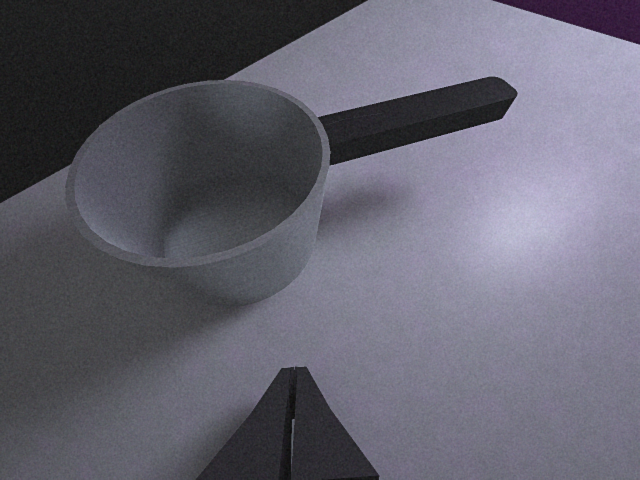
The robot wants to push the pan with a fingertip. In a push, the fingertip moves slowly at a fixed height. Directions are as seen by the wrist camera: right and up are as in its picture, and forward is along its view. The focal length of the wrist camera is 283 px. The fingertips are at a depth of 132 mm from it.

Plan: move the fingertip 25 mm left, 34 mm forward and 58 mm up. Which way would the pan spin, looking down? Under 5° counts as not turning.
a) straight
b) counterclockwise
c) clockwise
a

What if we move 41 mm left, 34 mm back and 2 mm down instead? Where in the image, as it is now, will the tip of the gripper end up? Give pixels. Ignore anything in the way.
(167, 431)
